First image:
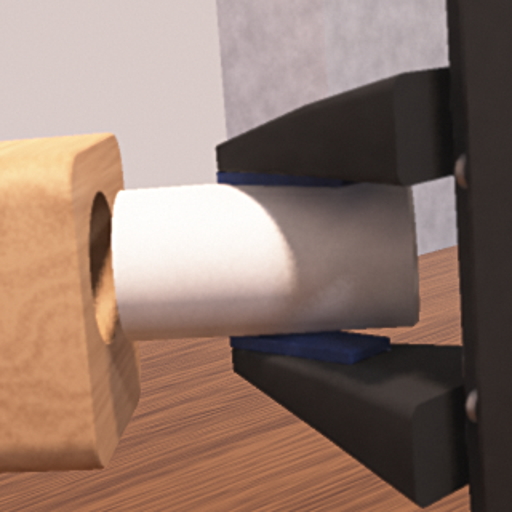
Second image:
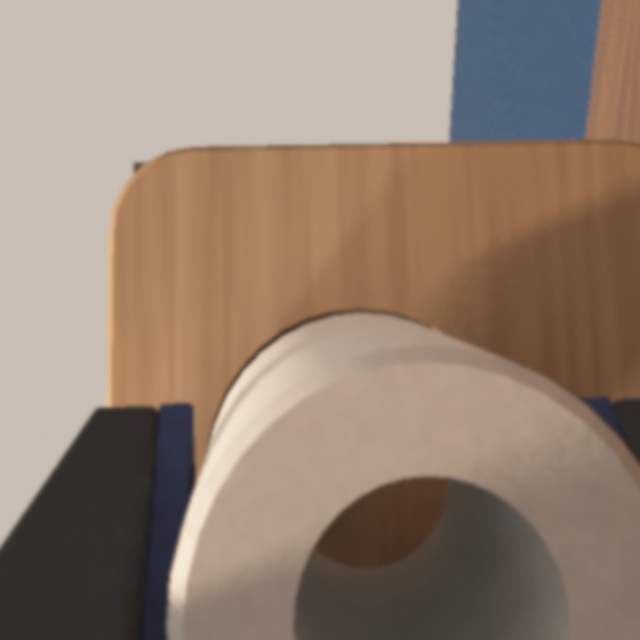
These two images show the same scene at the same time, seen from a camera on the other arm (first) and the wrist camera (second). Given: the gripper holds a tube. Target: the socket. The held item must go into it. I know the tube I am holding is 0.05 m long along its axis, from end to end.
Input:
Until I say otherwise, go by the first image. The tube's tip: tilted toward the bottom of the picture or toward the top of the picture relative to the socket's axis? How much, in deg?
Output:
0°
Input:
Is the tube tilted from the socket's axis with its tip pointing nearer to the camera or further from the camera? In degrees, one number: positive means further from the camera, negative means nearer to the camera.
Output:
0
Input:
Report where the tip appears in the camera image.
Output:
(126, 266)
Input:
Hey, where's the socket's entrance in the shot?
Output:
(105, 267)
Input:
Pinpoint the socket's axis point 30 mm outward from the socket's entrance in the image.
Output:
(274, 257)
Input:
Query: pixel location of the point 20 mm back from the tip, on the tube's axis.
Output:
(239, 259)
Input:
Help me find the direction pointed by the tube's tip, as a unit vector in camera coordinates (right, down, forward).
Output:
[-0.98, 0.06, 0.17]
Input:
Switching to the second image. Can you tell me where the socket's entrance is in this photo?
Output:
(362, 471)
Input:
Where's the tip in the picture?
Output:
(365, 478)
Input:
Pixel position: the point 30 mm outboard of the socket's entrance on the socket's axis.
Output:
(391, 535)
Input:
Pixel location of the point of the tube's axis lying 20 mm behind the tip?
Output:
(384, 520)
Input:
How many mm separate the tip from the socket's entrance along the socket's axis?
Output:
3.9 mm
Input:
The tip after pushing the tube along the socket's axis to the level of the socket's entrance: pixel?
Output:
(362, 471)
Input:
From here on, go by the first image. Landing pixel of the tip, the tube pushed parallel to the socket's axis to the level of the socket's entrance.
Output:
(105, 267)
